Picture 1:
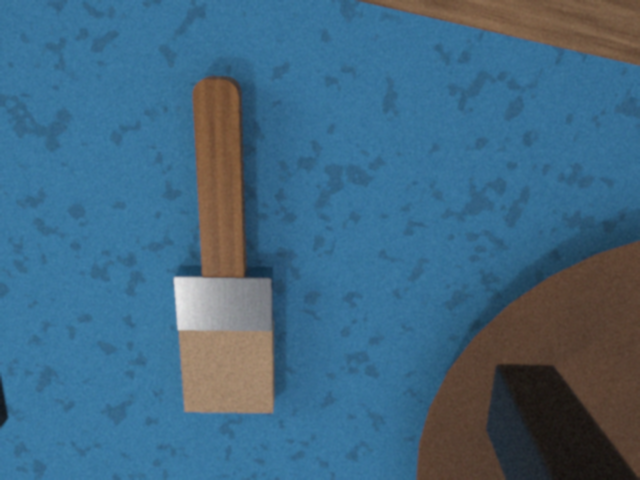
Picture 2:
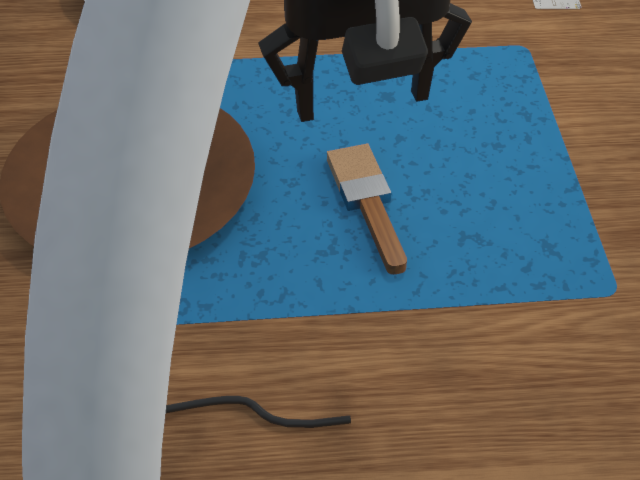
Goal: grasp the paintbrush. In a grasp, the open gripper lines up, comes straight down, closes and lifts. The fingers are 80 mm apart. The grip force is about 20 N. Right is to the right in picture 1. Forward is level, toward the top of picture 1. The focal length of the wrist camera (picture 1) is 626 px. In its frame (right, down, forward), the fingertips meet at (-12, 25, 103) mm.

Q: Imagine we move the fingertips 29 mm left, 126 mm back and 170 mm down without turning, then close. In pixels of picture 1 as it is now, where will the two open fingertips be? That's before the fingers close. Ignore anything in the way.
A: (154, 404) and (318, 408)

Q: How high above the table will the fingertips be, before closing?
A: 5 mm

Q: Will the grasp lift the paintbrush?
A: Yes.
